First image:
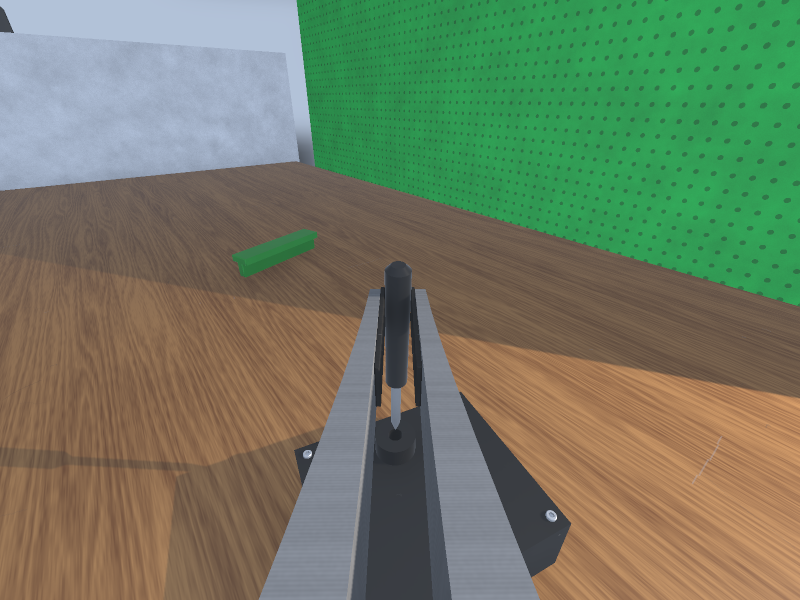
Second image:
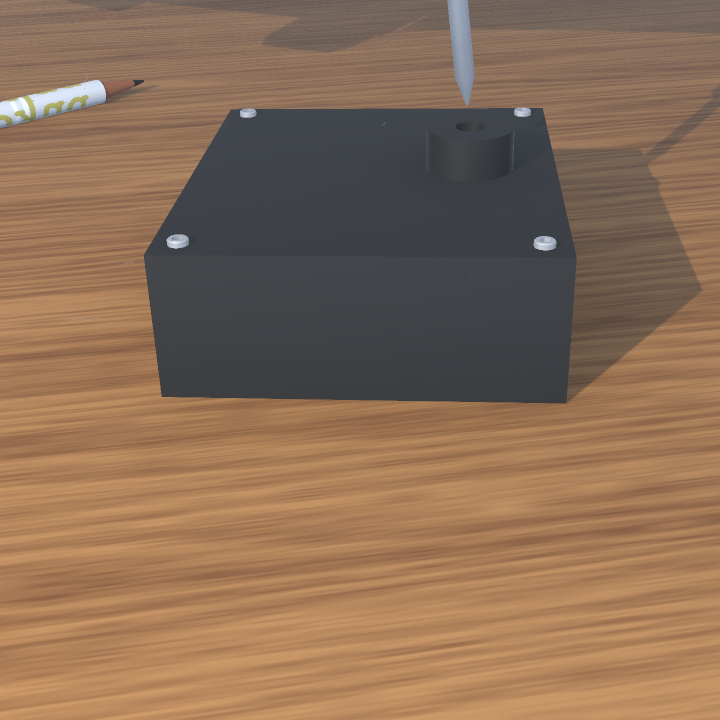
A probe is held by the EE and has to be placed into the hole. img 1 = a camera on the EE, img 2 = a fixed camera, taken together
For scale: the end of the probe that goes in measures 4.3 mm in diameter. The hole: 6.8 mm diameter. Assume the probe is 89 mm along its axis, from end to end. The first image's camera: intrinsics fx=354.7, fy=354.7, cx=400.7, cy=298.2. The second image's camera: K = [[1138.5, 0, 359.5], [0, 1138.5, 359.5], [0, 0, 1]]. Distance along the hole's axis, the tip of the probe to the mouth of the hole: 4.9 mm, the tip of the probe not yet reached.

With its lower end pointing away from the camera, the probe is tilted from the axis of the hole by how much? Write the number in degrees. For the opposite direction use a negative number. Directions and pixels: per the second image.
-1.6
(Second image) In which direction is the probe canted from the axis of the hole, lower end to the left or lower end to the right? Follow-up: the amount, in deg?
6.4 degrees right
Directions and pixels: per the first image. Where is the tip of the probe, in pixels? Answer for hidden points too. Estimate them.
(395, 429)
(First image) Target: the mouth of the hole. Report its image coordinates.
(395, 434)
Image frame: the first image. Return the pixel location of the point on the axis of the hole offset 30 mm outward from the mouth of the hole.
(394, 388)
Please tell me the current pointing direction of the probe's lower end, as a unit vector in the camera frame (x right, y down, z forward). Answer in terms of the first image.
[-0.02, 0.81, 0.59]
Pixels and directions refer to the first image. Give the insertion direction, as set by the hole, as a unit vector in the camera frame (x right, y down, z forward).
[0.00, 0.87, 0.49]
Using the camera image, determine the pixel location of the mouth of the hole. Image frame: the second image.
(470, 126)
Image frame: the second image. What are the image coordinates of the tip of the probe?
(467, 104)
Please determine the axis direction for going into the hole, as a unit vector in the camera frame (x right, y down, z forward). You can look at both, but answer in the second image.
[0.03, 0.88, 0.48]
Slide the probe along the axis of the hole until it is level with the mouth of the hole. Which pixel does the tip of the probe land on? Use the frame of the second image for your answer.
(466, 126)
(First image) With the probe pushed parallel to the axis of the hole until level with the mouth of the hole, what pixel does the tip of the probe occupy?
(395, 436)
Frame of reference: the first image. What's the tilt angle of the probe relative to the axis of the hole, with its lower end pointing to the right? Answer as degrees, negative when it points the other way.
-1.0
